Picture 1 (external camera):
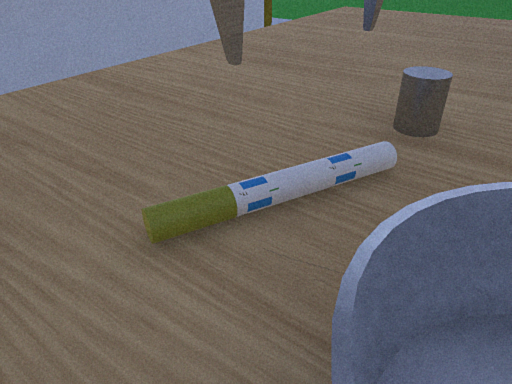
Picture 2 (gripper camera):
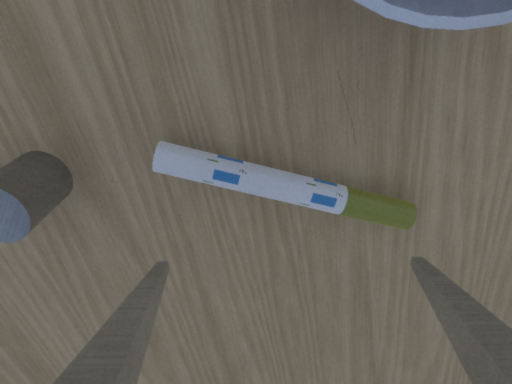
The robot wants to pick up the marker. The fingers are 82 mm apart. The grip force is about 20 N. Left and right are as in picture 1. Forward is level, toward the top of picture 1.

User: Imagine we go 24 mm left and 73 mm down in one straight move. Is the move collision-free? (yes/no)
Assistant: no
